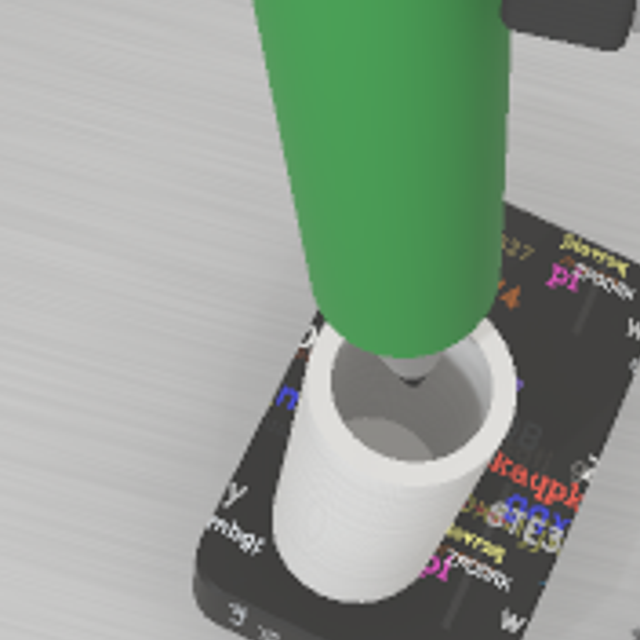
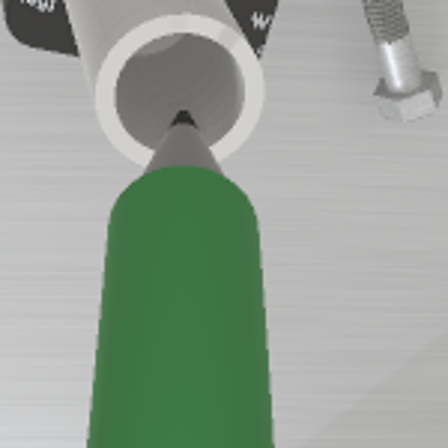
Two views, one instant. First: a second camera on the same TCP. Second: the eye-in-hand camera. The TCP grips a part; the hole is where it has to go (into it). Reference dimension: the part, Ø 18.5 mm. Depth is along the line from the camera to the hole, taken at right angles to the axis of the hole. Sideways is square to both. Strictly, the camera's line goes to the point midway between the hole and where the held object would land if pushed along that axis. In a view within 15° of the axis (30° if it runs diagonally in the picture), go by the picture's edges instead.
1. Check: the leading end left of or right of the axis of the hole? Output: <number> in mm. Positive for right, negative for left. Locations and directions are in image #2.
-0.8
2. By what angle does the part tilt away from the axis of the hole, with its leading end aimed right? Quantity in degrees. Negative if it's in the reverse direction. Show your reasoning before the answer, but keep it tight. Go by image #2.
Leading end at [183, 115]
50 mm back along its center line: [182, 305]
If it were straight, that would be at [252, 289]
The difference has a component of 70.6 px left
At about 8.83 px/mm, that's 70.6 / 8.83 = 8.0 mm
Its tail end leans asin(8.0 / 50) = 9° that way, so its leading end points right
Answer: 9
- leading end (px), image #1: [413, 379]
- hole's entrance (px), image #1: [412, 383]
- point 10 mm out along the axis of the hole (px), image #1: [424, 354]
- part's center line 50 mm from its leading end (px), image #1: [399, 196]
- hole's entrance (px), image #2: [180, 94]
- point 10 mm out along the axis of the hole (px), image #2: [191, 122]
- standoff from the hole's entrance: 4.8 mm
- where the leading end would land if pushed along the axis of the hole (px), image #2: [178, 102]
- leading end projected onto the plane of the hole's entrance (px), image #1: [407, 393]
